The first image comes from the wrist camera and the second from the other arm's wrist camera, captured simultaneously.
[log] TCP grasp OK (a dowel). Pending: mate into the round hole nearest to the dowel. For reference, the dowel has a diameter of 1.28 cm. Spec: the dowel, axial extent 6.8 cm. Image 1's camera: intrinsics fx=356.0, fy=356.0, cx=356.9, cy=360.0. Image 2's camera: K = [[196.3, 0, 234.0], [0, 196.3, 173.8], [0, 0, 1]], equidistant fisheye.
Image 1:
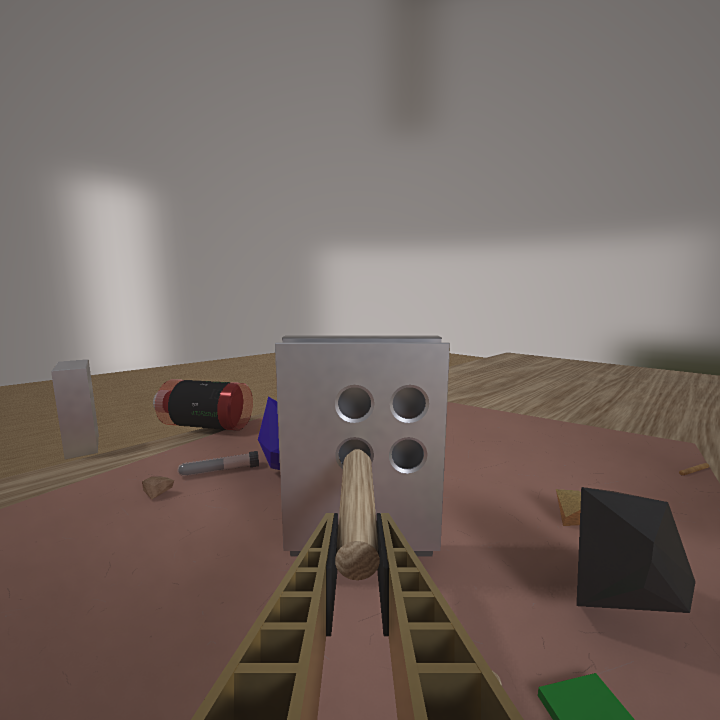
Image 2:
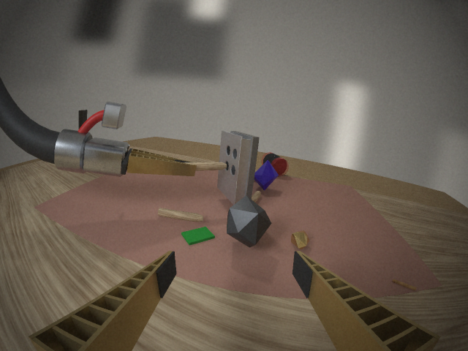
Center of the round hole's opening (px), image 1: [354, 455]
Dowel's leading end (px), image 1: [357, 456]
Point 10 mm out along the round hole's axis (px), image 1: [354, 465]
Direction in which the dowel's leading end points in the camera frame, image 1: [0.00, -0.18, 0.98]
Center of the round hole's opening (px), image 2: [226, 165]
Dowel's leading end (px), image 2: [225, 165]
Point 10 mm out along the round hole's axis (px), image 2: [220, 165]
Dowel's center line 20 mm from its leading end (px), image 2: [214, 166]
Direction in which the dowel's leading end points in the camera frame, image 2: [0.91, -0.04, 0.42]
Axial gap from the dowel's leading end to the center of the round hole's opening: 0.0018 m
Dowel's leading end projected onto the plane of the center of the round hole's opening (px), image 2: [226, 165]
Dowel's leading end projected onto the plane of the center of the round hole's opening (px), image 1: [357, 455]

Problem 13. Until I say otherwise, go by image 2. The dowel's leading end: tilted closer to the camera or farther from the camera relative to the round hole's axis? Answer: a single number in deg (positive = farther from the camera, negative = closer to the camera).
0

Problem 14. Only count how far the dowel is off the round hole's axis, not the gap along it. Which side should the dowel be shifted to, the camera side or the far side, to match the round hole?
The far side, 1.3 mm.

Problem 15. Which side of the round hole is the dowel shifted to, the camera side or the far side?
The camera side, 1.3 mm.

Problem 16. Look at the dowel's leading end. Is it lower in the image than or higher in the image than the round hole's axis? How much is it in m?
0.0003 m lower

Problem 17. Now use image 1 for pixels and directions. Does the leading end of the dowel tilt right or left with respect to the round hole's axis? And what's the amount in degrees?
0°
